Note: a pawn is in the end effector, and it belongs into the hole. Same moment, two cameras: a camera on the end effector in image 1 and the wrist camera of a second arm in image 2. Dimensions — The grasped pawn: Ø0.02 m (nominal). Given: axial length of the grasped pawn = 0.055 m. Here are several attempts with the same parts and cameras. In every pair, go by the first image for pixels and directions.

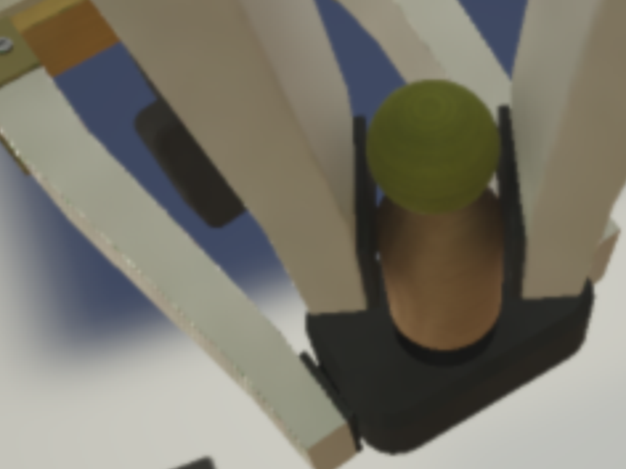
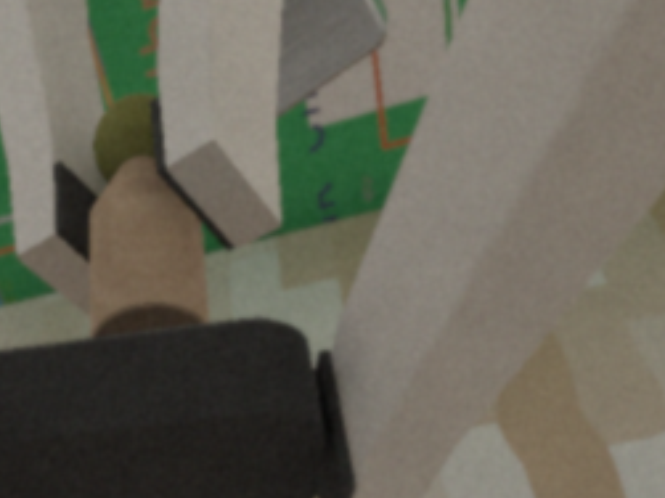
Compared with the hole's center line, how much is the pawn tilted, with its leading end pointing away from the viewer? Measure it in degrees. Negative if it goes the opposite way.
2
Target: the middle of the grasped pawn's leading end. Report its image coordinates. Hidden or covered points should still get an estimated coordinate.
(445, 299)
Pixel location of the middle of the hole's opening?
(445, 318)

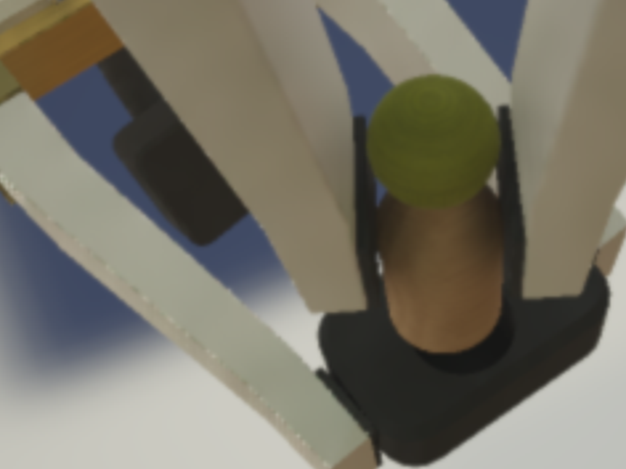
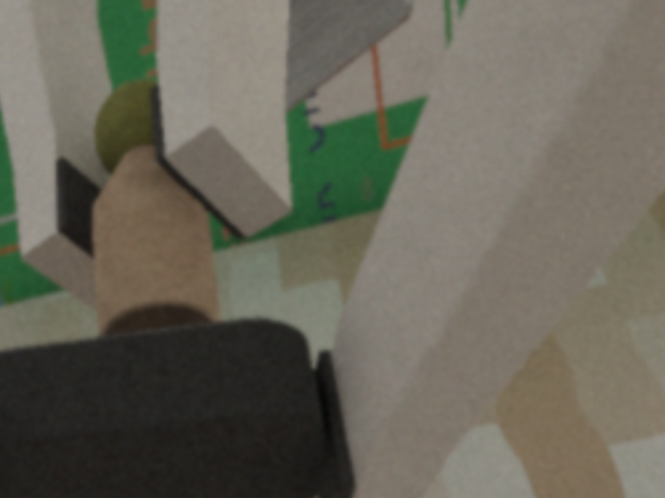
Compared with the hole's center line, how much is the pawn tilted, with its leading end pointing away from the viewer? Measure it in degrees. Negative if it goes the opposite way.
0
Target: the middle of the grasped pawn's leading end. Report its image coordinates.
(444, 303)
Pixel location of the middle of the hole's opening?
(461, 324)

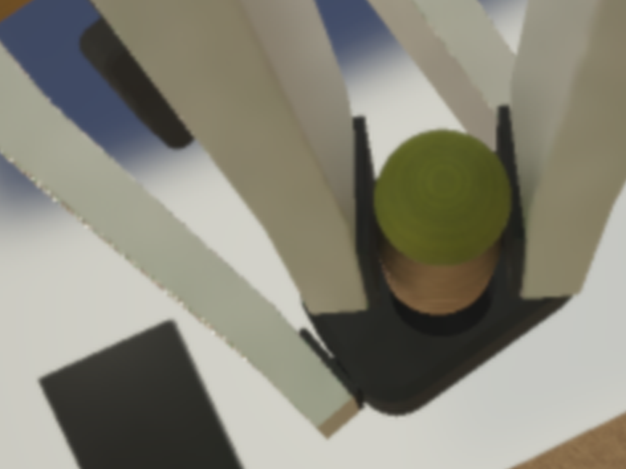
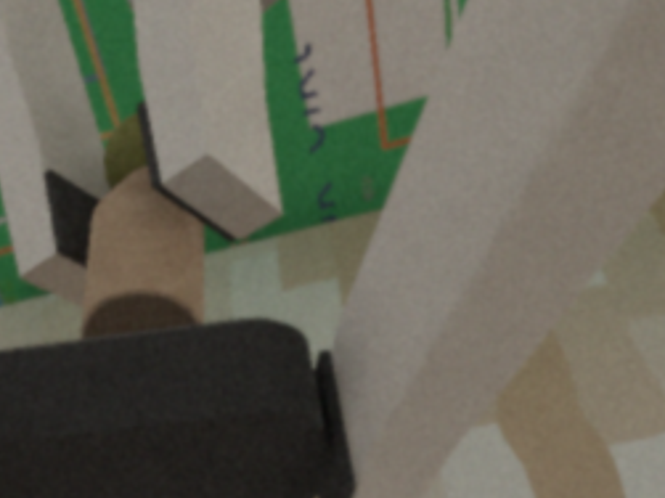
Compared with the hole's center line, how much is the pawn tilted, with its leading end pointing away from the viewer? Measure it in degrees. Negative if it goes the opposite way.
10
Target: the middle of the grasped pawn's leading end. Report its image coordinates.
(437, 259)
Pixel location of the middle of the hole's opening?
(441, 286)

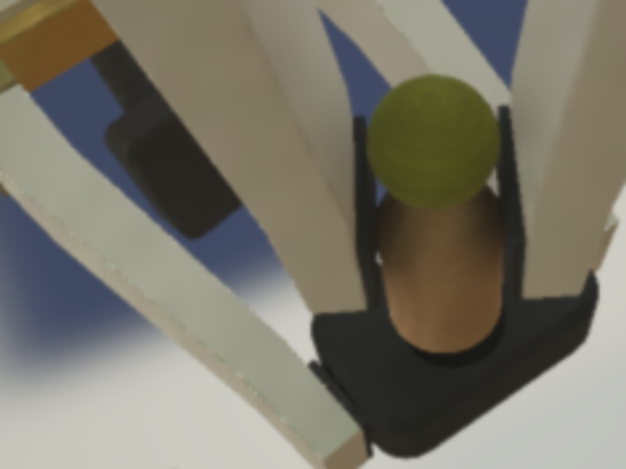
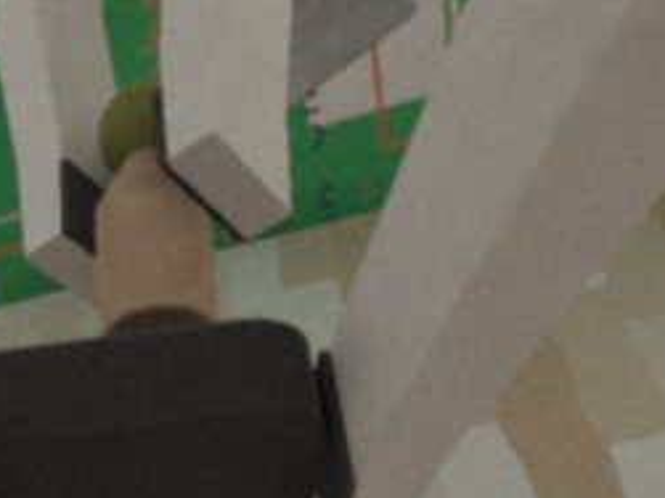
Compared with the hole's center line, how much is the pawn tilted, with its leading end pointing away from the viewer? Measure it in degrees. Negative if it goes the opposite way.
0
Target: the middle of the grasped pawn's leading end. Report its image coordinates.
(444, 303)
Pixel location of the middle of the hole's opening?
(452, 319)

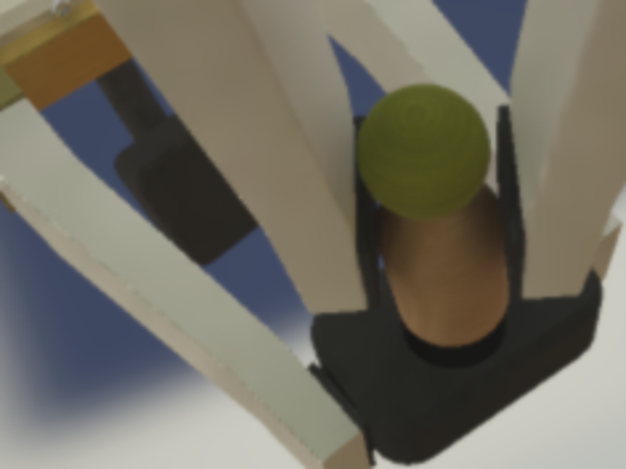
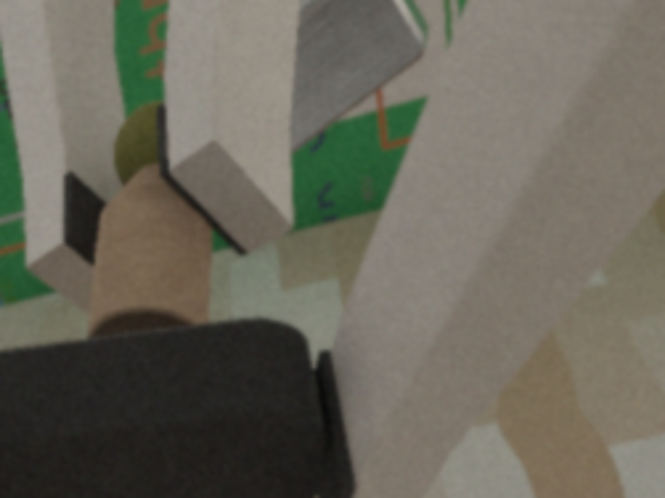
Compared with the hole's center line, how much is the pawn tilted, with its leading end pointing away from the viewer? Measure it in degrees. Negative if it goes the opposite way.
7
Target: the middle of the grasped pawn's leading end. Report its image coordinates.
(452, 295)
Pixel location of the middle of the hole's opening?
(454, 320)
